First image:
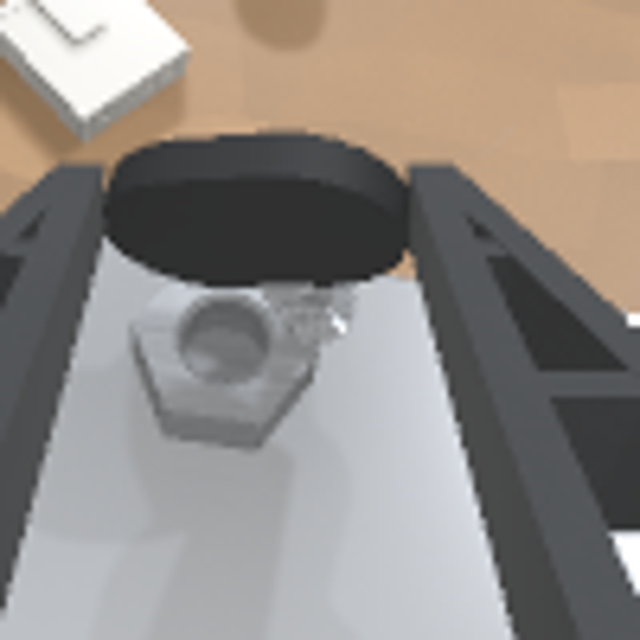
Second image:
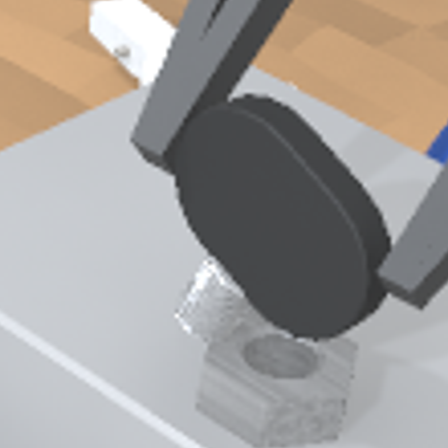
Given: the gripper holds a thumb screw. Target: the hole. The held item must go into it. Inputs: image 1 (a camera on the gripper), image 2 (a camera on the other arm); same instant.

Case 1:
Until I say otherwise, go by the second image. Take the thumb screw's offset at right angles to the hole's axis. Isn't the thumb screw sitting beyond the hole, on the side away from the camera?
Yes
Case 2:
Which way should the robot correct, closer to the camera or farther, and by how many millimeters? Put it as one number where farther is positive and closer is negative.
-2.4 mm
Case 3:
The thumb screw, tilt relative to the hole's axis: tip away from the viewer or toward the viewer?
Away
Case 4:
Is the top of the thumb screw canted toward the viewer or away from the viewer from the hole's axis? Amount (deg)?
14° toward
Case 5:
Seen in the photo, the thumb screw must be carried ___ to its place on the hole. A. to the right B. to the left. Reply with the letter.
A
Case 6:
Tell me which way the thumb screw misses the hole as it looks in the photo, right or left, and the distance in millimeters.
Left, 9.9 millimeters
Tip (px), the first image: (321, 311)
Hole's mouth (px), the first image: (226, 337)
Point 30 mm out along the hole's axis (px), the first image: (245, 196)
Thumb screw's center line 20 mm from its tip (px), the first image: (257, 216)
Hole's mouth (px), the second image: (281, 352)
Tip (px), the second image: (203, 316)
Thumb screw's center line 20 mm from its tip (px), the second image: (277, 220)
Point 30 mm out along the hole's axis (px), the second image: (322, 138)
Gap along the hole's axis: 1.6 mm
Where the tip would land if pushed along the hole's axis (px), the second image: (202, 327)
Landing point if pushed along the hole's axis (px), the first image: (319, 318)
